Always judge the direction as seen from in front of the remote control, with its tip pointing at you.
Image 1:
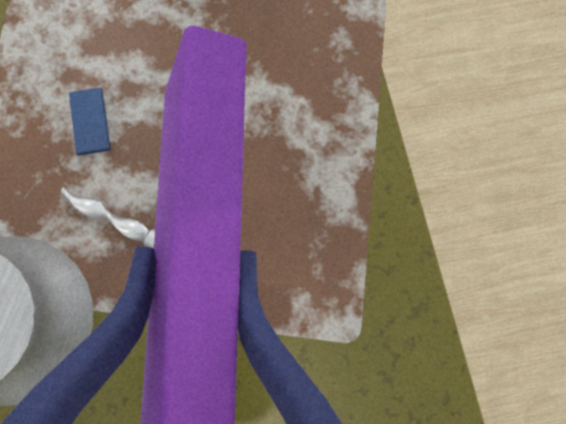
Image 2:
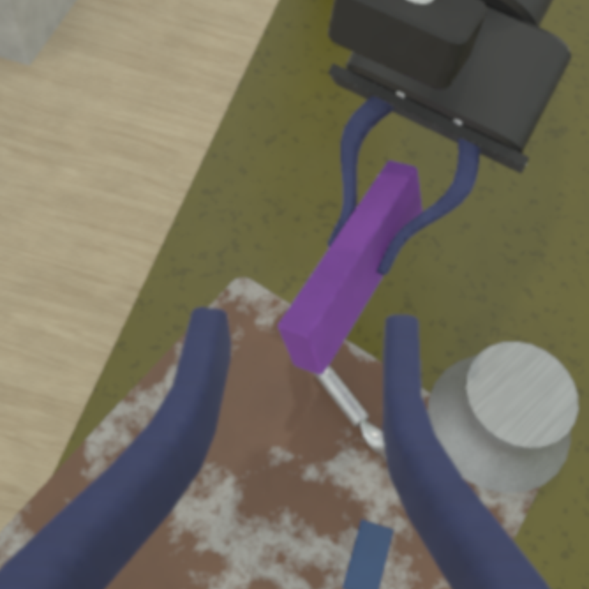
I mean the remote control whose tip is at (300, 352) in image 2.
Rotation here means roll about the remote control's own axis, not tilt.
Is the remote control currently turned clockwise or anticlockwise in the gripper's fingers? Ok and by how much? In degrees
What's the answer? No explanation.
anticlockwise, 18°
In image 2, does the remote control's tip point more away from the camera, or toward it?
toward
